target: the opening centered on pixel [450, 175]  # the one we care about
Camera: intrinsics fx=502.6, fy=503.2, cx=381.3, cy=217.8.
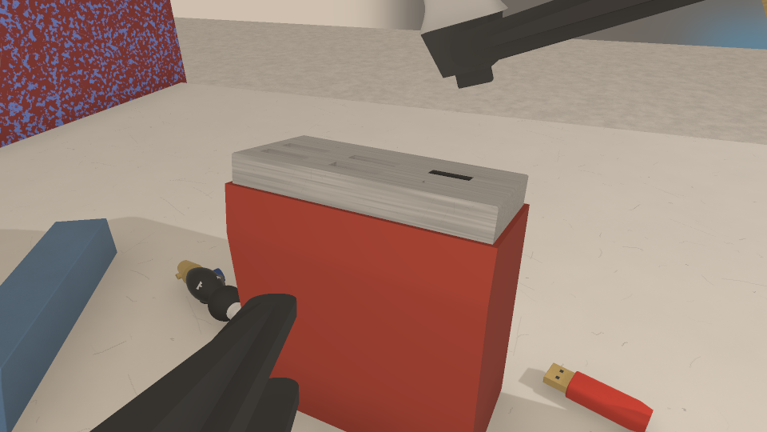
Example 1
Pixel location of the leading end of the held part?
(475, 84)
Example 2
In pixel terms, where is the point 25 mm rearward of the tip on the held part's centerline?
(461, 15)
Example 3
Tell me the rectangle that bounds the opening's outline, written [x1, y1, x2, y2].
[429, 170, 471, 180]
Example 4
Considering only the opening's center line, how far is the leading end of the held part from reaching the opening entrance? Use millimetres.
32.5 mm
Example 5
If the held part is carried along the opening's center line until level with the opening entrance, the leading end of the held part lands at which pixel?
(464, 168)
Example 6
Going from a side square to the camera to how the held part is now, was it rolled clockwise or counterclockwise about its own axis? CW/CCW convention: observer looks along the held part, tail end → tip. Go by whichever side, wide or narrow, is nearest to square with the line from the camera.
clockwise
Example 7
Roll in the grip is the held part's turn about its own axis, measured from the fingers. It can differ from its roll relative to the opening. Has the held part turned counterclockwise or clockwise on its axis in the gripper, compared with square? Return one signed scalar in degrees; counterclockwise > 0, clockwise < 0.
-9.5
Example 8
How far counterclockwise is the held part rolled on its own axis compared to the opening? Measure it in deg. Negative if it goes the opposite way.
0.4
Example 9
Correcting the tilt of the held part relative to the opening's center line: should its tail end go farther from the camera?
yes
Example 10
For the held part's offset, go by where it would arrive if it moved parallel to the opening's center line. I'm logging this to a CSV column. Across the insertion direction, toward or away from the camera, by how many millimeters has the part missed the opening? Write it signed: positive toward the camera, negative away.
-12.3
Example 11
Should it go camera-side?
Yes.
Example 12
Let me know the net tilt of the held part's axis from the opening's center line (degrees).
20.4 degrees
